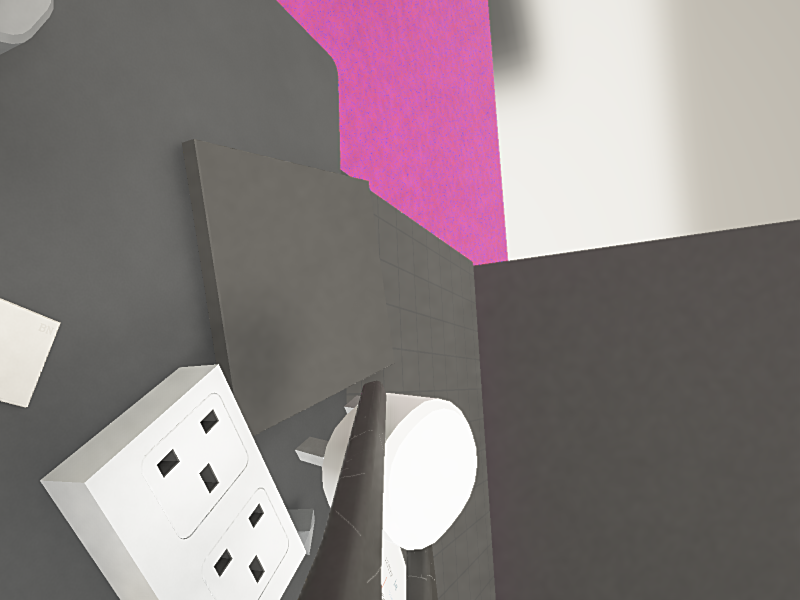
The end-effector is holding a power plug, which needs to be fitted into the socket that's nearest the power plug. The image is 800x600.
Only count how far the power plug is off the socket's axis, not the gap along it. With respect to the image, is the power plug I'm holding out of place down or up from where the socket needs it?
up
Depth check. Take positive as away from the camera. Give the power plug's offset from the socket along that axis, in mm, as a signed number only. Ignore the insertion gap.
+6
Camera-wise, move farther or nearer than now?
Nearer
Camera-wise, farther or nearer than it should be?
Farther
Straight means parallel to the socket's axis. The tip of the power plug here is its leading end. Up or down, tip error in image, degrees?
Up 8.5°
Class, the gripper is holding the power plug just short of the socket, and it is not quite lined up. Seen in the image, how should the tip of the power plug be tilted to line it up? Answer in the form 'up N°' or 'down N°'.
down 8.5°
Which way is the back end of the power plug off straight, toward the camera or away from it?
Toward the camera, by 20.0°.
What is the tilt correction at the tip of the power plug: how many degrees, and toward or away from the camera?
20.0° toward the camera
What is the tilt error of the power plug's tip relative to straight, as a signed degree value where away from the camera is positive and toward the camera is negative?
+20.0°
